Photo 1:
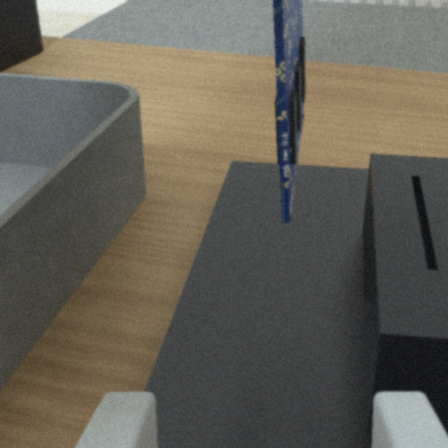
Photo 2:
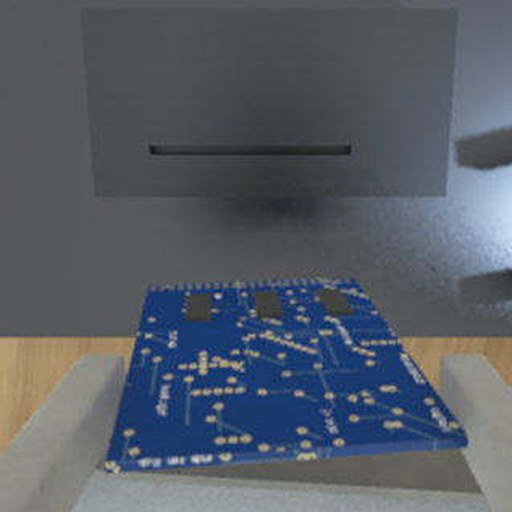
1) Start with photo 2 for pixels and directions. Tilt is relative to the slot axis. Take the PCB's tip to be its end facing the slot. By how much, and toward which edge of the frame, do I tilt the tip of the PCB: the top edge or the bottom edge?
3° toward the bottom edge
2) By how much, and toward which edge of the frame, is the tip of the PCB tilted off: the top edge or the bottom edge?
3° toward the top edge
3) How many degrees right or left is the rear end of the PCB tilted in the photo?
7° right.
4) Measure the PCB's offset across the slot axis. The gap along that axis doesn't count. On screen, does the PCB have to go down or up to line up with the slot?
Up
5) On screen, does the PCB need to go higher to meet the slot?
Yes
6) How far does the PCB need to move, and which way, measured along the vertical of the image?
29.8 mm toward the top
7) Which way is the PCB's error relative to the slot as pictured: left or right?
Right
